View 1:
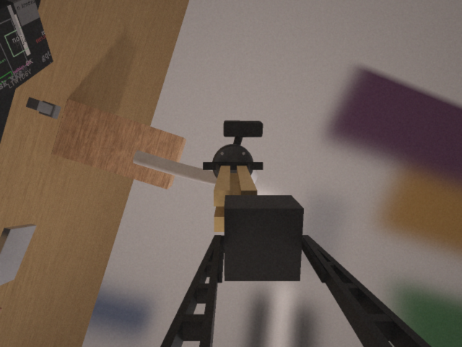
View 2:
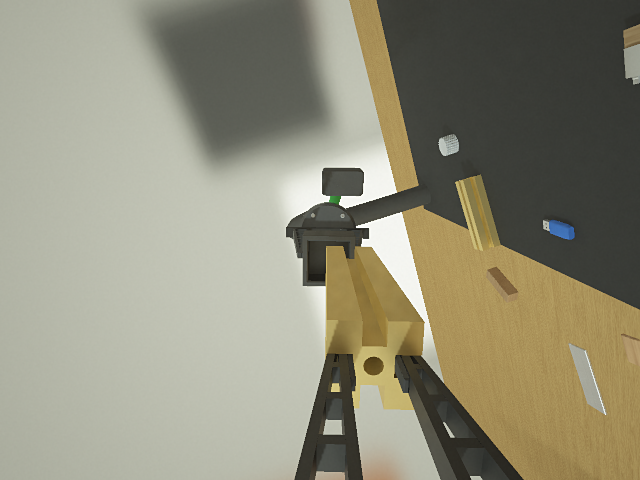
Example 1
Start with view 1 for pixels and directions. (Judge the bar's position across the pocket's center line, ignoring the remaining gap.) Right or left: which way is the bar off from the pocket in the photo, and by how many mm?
Left, 12.5 mm
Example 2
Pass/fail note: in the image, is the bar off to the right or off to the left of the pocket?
Off to the left
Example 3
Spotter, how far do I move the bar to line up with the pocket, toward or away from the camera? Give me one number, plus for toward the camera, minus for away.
-3.4 mm
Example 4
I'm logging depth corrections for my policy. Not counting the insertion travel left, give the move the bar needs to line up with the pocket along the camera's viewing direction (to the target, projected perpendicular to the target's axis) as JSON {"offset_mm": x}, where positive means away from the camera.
{"offset_mm": 3.4}
